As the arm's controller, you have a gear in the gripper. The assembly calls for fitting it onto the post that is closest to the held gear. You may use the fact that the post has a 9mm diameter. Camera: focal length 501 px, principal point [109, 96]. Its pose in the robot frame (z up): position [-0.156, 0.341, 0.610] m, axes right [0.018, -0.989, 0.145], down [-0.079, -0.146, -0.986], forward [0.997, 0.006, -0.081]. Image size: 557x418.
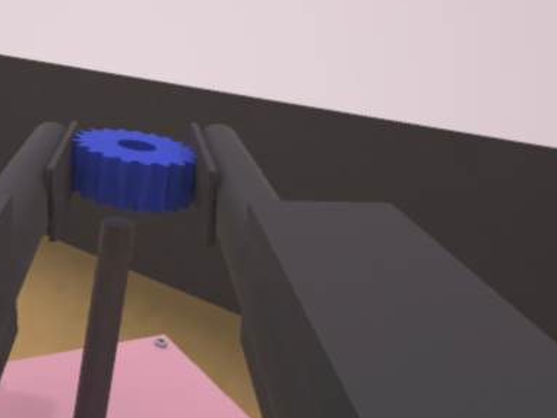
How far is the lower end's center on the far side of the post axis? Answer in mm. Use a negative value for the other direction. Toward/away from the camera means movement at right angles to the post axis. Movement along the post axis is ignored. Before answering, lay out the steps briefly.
Lower end at [130, 187], post at [119, 222]
Gap along the axis ≈ 9.5 mm
Pushed straight on, it lands at [125, 222]
Its miss has a component of 0.2 px away from the camera
Scale that way ≈ 1.23 px/mm
Offset = 0.2 / 1.23 = 0.2 mm
=> 0.2

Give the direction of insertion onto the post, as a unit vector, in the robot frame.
[0.00, 0.00, -1.00]

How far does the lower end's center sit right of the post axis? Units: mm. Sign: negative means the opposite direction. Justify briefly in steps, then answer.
Lower end at [130, 187], post at [119, 222]
Gap along the axis ≈ 9.5 mm
Pushed straight on, it lands at [125, 222]
Its miss has a component of 5.9 px right
Scale that way ≈ 3.79 px/mm
Offset = 5.9 / 3.79 = 1.6 mm
=> 1.6

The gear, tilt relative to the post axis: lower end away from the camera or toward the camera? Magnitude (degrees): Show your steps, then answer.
Lower end at [130, 187]
10 mm back along its center line: [135, 151]
If it were straight, that would be at [136, 150]
The difference has a component of 0.5 px toward the camera
At about 0.69 px/mm, that's 0.5 / 0.69 = 0.7 mm
Its rear end leans asin(0.7 / 10) = 4° that way, so its lower end points away from the camera
=> Away, 4°

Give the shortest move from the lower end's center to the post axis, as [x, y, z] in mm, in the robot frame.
[-0.1, 1.6, 0.0]
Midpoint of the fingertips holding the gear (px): [133, 150]
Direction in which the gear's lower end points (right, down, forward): [-0.14, 0.98, 0.16]
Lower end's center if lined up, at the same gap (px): [124, 187]
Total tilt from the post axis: 4°
